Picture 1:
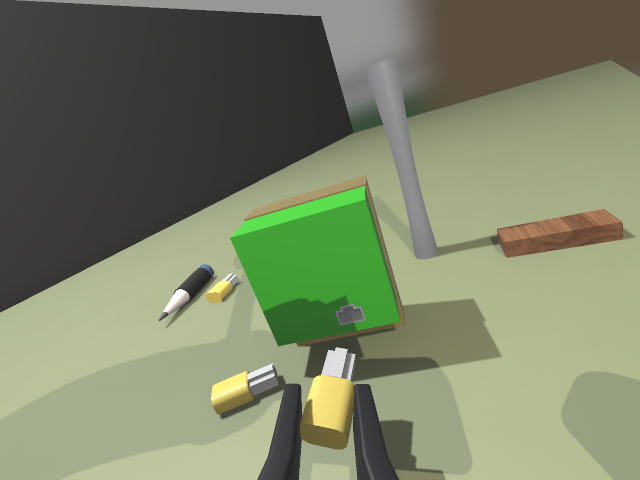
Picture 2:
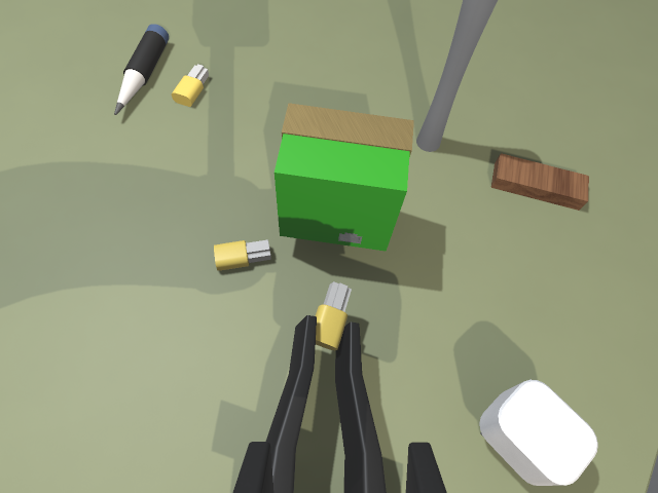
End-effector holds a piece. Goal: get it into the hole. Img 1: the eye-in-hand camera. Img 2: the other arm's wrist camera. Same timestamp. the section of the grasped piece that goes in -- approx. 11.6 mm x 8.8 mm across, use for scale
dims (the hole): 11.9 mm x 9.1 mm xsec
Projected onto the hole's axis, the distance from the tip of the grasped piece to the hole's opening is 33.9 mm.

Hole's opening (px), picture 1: x=350, y=315
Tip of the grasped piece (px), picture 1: x=341, y=357
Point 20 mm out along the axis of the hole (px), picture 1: x=349, y=340
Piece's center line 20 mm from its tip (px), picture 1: x=332, y=397
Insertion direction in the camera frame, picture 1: [0.11, -0.38, 0.92]
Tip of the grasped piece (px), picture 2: x=340, y=286
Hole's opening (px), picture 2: x=350, y=238
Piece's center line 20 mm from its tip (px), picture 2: x=330, y=318
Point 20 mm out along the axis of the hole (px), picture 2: x=346, y=267
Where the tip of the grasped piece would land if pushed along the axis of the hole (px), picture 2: x=347, y=235
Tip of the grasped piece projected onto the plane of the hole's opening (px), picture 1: x=345, y=311
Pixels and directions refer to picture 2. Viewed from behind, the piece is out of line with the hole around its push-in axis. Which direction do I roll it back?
Counterclockwise
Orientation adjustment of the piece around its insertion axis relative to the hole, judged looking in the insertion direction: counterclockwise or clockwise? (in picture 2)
counterclockwise
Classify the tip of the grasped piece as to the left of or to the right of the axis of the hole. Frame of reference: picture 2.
Left
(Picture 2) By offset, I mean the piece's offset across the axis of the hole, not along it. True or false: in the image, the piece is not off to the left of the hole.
False
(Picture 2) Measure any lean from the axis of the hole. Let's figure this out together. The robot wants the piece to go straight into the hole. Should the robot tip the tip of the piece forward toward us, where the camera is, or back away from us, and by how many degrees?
Back away from us, 4 degrees.
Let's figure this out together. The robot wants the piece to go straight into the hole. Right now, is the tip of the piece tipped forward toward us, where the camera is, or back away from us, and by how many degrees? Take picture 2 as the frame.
Forward toward us, 4 degrees.
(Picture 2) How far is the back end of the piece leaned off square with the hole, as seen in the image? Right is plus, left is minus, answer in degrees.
-9°
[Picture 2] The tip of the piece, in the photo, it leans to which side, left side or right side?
right
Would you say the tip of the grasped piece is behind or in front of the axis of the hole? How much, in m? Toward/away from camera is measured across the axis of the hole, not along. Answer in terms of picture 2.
0.003 m in front
